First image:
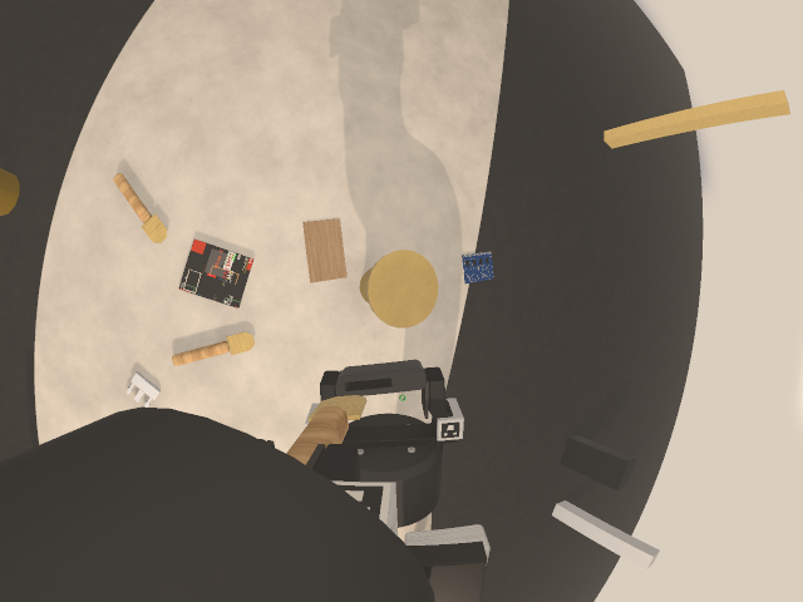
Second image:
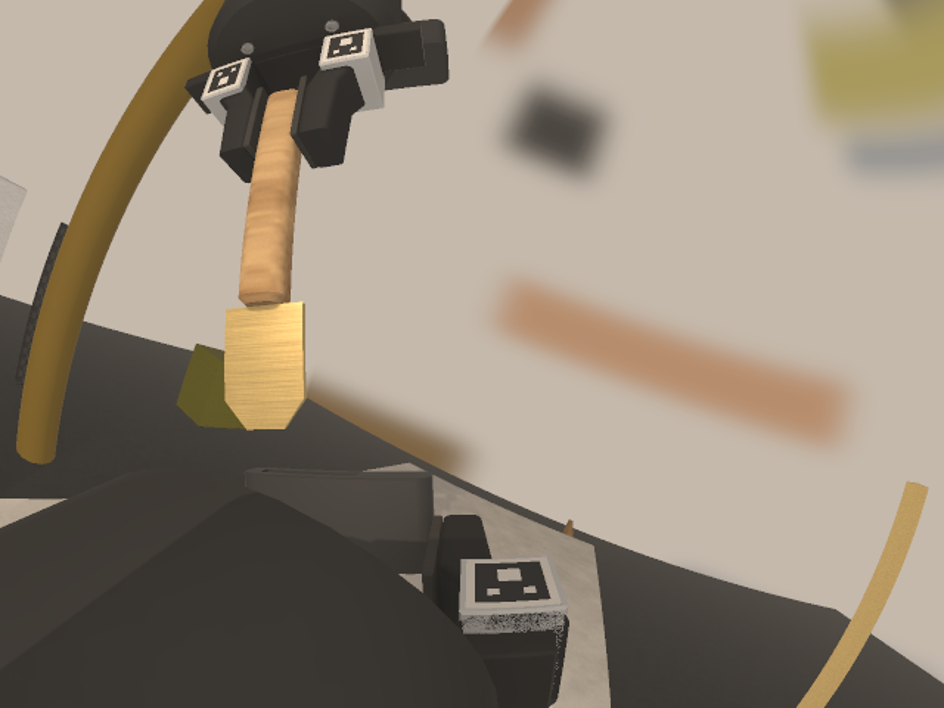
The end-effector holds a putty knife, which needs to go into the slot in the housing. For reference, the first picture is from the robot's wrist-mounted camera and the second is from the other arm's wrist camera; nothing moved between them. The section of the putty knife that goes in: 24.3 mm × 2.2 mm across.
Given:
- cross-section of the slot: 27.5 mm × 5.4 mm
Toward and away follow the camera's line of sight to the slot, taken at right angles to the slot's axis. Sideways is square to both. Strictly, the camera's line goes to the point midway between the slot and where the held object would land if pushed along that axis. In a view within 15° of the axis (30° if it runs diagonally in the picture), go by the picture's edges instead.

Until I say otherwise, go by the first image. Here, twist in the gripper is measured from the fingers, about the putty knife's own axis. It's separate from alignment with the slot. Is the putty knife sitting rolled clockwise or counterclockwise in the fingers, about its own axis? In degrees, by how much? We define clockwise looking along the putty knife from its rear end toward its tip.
Counterclockwise, 6°
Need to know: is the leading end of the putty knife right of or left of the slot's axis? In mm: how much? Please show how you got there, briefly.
Tip at [346, 396], slot at [368, 384]
Gap along the axis ≈ 11.6 mm
Pushed straight in, it lands at [349, 390]
Its miss has a component of 16.1 px left
Scale that way ≈ 1.73 px/mm
Offset = 16.1 / 1.73 = 9.3 mm
So: Left, 9.3 mm
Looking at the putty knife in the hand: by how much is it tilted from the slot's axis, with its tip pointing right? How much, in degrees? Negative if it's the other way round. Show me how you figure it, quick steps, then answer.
Tip at [346, 396]
50 mm back along its center line: [325, 432]
If it were straight, that would be at [331, 432]
The difference has a component of 5.8 px left
At about 2.43 px/mm, that's 5.8 / 2.43 = 2.4 mm
Its rear end leans asin(2.4 / 50) = 3° that way, so its tip points right
So: +3
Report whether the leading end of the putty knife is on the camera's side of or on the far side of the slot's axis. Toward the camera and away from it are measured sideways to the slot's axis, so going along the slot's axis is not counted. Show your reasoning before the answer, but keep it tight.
The first image: tip at [346, 396], slot at [368, 384]
The second image: tip at [265, 429], slot at [309, 472]
Let g be the gap along the axis, d the offset away from the first image's camera, and s the offset to the right in the first image
s ≈ -9.3 mm
In the first image it looks 9.4 mm out along the axis: 0.28 g + 0.96 d + 0.08 s = 9.4
In the second image it looks 11.7 mm out along the axis: 0.99 g - 0.1 d - 0.1 s = 11.7
Solving: g = 11.6 mm, d = 7.2 mm
So: Far side
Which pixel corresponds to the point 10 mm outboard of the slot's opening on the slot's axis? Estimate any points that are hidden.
[366, 389]
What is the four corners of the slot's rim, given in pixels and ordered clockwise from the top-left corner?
[344, 382], [391, 377], [392, 386], [345, 391]
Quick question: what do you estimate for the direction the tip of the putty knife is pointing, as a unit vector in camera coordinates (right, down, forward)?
[0.03, -0.01, 1.00]
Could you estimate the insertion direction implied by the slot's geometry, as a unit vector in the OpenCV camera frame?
[-0.02, 0.00, 1.00]
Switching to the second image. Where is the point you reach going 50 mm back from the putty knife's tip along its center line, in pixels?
[267, 253]
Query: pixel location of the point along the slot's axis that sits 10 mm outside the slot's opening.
[307, 436]
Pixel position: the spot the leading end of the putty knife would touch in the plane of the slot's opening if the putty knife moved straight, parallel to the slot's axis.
[267, 471]
